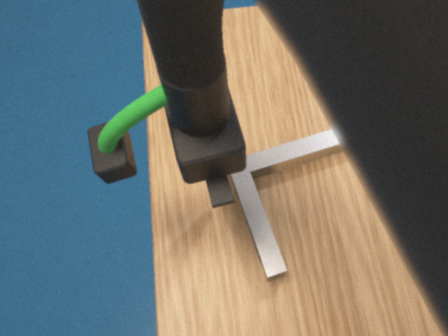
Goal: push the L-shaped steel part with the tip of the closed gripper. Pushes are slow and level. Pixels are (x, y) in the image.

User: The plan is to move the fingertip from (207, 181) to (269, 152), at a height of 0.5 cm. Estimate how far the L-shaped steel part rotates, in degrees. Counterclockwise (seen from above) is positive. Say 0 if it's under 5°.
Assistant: -24
